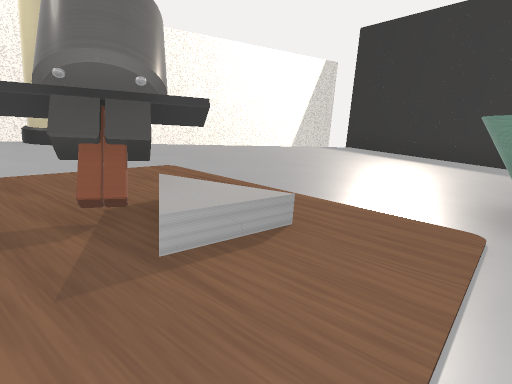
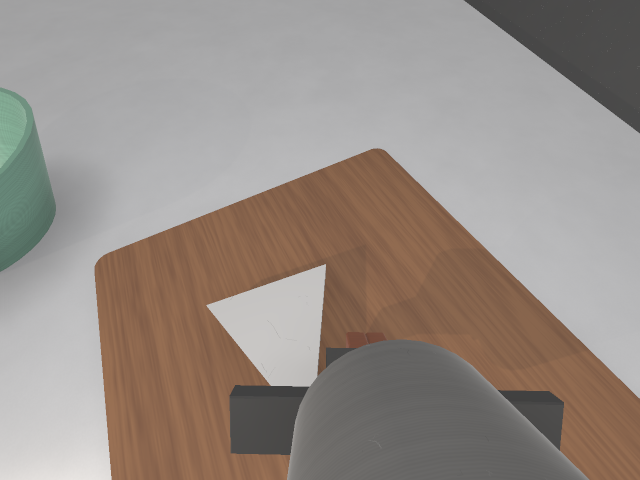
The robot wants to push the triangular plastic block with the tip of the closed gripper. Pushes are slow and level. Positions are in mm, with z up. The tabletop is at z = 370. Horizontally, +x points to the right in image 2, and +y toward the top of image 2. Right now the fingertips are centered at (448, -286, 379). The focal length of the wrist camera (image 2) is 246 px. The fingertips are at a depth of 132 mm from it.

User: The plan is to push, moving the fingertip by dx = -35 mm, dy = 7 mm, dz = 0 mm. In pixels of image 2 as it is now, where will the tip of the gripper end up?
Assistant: (299, 329)

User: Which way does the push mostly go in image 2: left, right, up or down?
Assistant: left

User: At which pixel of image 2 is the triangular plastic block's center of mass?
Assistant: (282, 328)

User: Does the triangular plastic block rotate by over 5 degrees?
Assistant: No
